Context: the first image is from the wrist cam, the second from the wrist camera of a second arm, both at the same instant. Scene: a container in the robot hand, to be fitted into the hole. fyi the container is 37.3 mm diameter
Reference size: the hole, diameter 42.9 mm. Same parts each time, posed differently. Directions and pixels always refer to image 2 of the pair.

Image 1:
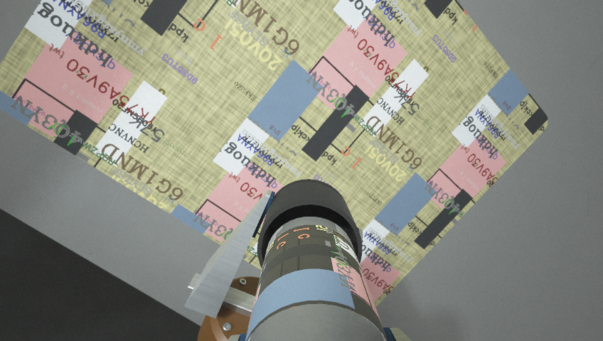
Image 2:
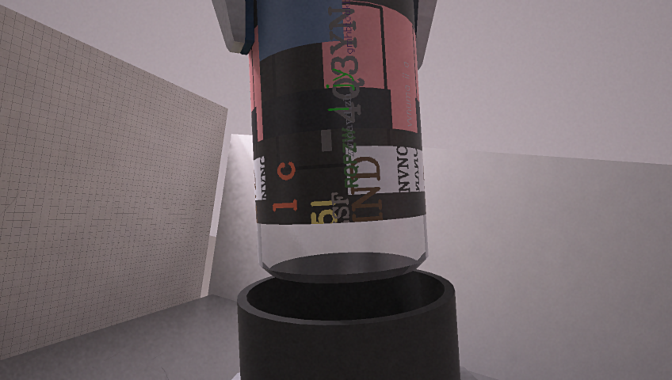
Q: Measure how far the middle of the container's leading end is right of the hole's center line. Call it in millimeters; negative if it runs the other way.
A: 0.0

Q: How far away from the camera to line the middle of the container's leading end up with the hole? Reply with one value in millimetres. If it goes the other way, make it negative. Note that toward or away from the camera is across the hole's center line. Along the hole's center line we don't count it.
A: 0.0

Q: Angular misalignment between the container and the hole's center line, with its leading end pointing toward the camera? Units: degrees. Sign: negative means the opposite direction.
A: 0.0

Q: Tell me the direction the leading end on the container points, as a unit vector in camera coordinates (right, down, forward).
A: [0.05, 1.00, -0.03]

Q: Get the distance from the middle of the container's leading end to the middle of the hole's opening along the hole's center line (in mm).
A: 4.8 mm

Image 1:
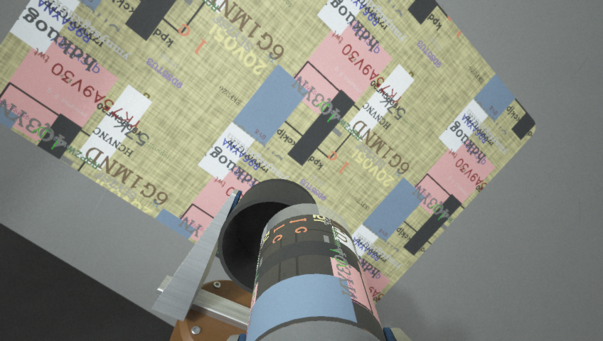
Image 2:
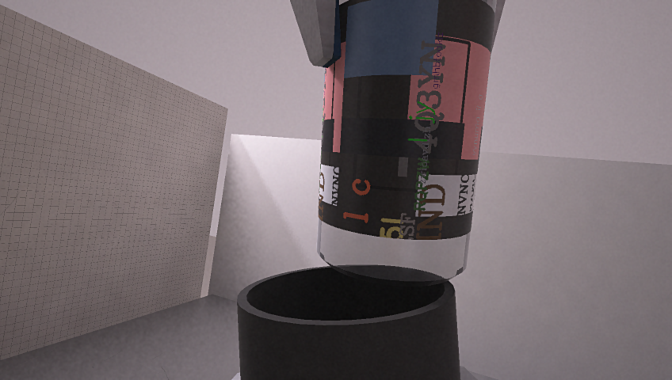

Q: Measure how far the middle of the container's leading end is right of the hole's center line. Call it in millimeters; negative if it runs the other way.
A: +10.9

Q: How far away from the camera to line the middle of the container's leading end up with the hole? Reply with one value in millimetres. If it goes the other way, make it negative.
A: -12.0

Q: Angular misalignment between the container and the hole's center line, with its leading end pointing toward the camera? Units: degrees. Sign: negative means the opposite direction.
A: -8.9

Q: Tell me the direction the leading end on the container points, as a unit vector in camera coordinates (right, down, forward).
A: [-0.05, 0.99, 0.14]

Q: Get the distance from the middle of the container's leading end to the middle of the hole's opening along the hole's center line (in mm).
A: 3.4 mm
